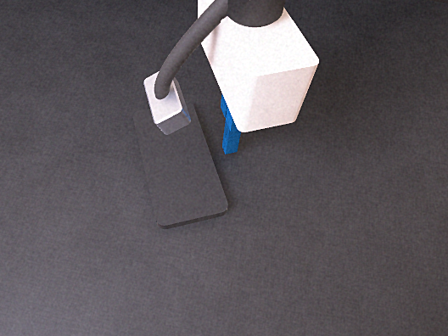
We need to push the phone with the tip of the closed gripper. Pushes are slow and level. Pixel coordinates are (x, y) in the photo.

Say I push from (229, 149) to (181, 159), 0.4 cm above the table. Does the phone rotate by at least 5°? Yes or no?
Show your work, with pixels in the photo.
In the photo, it goes mostly left.
The center of mass is at (176, 159).
The push's line passes through the center of mass.
Pushing left, through the center of mass, slides it with almost no turn.
Answer: No
